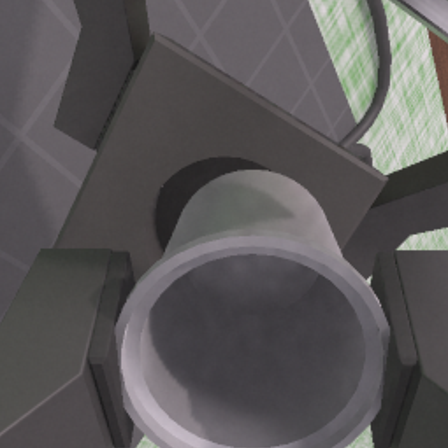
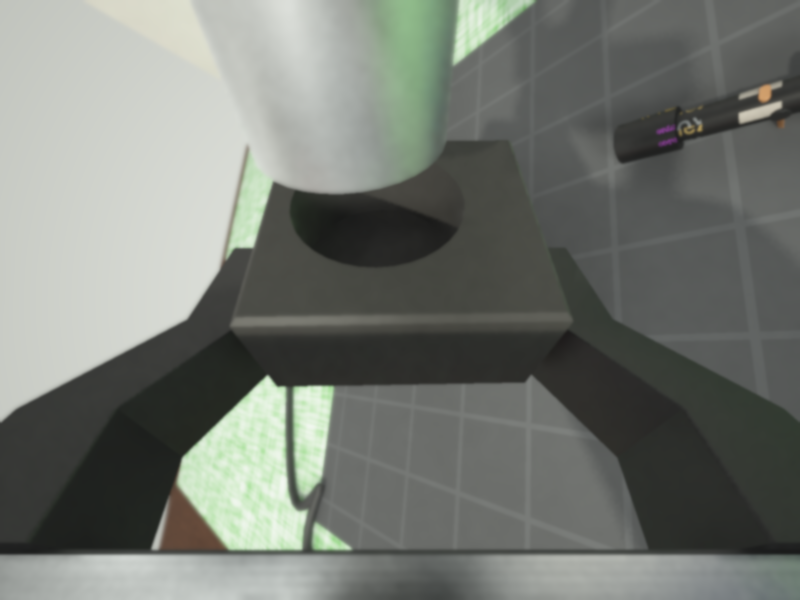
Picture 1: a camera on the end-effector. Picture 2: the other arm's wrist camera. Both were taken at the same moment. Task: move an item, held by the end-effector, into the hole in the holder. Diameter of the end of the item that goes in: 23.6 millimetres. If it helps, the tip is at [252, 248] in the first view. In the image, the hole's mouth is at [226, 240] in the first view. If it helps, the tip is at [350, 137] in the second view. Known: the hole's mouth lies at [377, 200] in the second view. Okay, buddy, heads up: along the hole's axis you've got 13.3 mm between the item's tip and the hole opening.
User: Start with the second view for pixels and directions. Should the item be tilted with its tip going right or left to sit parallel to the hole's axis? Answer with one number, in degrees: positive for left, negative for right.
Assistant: 1
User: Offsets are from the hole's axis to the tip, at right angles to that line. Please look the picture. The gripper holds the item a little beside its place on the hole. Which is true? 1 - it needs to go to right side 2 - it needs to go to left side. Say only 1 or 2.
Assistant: 1
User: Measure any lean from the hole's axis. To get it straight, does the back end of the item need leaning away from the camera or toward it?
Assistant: Toward the camera
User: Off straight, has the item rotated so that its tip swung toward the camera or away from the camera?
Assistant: Toward the camera
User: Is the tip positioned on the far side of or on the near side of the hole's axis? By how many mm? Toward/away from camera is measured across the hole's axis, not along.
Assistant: Near side, 4.0 mm
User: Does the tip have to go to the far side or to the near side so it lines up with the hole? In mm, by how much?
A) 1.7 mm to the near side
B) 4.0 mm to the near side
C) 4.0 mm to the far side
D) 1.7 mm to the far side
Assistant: C
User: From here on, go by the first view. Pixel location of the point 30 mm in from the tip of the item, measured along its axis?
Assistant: [252, 344]
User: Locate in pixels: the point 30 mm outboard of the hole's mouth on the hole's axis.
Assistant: [219, 300]
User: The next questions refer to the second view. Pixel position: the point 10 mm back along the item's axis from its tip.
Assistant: [336, 41]
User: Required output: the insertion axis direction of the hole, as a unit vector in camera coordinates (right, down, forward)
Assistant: [0.00, 0.57, 0.82]
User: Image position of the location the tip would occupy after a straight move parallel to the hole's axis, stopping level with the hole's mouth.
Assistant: [360, 219]
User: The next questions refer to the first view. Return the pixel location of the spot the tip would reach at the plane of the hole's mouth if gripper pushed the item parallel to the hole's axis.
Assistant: [252, 227]
